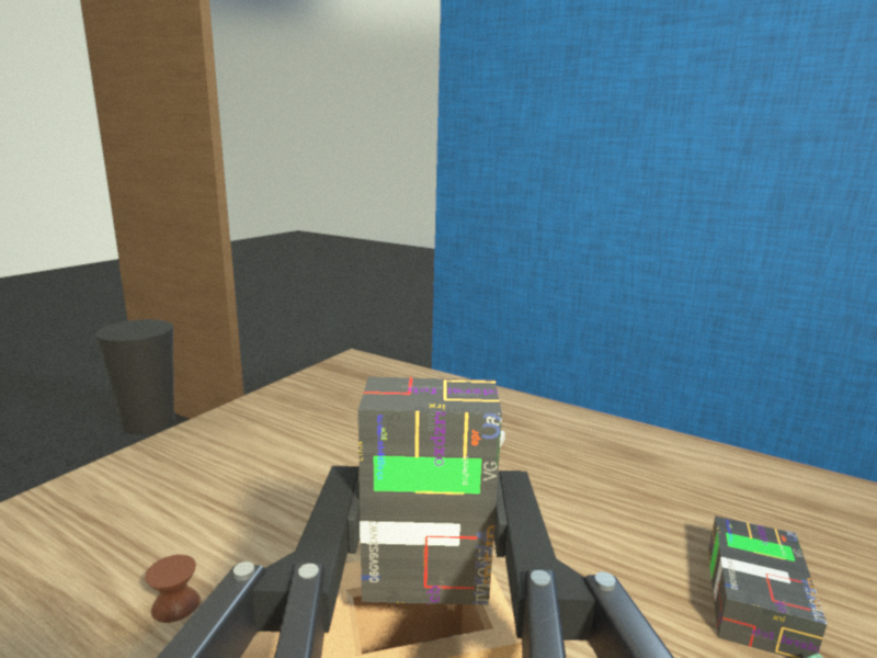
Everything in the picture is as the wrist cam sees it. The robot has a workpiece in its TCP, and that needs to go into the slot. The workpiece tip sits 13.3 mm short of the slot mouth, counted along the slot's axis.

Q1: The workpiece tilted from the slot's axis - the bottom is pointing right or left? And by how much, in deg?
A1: 0 degrees
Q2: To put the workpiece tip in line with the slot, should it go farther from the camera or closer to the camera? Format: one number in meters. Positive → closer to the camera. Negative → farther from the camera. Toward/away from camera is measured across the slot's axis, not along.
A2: 0.000
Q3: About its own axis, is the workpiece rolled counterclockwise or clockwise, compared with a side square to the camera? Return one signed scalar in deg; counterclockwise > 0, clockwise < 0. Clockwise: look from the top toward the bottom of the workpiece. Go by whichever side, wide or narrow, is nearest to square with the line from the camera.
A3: -1
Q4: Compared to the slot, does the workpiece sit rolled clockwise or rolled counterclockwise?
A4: Clockwise
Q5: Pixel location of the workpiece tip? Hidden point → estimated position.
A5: (426, 576)
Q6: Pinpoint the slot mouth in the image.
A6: (417, 608)
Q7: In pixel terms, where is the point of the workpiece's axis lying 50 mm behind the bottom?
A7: (429, 440)
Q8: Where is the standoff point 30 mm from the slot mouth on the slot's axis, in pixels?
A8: (418, 532)
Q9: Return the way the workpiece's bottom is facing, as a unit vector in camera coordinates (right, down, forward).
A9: [-0.03, 0.95, 0.31]
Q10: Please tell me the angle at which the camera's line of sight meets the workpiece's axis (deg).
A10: 48 degrees
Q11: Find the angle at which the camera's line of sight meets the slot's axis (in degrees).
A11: 46 degrees
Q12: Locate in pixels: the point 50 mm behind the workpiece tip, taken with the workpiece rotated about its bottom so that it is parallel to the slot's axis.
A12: (429, 439)
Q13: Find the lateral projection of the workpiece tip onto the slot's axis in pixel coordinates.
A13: (417, 575)
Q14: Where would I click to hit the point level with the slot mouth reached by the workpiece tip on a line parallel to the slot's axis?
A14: (425, 609)
